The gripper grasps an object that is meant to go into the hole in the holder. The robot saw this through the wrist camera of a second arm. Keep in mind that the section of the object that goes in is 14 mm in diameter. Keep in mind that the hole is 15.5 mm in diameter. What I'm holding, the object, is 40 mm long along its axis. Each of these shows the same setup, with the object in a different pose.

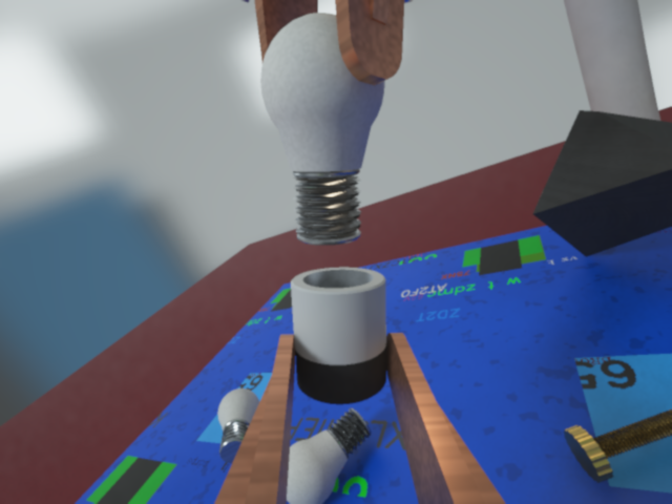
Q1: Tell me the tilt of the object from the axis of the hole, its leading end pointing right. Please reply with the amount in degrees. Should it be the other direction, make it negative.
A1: 0
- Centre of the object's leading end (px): [328, 236]
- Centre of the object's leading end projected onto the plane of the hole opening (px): [330, 279]
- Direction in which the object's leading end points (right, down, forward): [0.03, 0.95, 0.30]

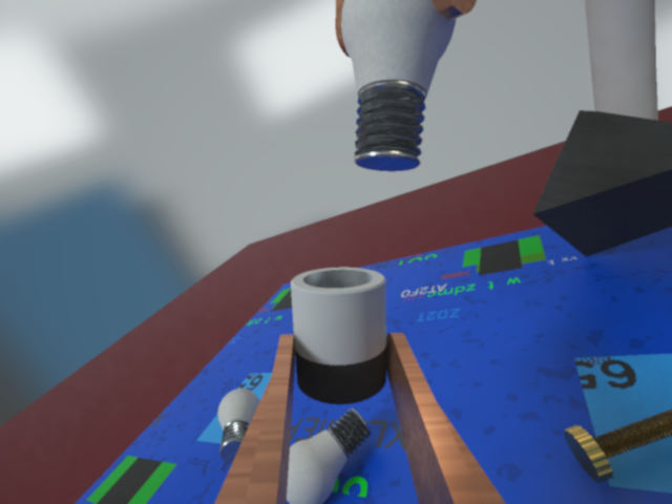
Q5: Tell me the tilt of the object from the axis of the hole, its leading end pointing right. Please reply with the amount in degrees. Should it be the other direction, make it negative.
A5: -5
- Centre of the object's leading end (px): [386, 164]
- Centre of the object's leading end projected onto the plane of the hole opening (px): [387, 276]
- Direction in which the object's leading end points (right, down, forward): [-0.07, 1.00, 0.04]

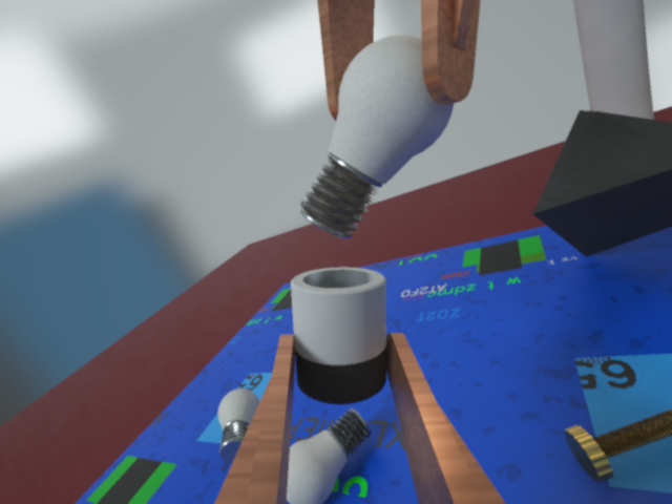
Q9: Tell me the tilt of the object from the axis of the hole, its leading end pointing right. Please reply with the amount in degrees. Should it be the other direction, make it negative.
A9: -32
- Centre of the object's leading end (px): [324, 222]
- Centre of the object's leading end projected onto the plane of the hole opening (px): [326, 274]
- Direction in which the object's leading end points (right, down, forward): [-0.50, 0.82, 0.28]

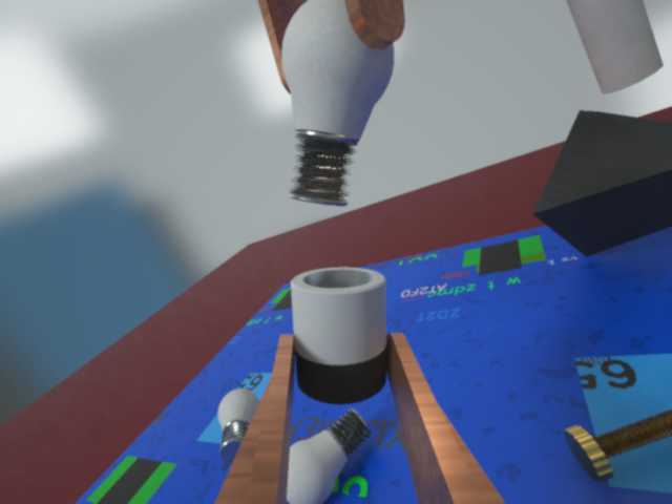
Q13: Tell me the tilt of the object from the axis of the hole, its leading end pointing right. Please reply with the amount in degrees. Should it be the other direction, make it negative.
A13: -11
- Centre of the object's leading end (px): [318, 201]
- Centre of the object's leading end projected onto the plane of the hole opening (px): [321, 273]
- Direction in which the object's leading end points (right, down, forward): [-0.15, 0.96, 0.23]
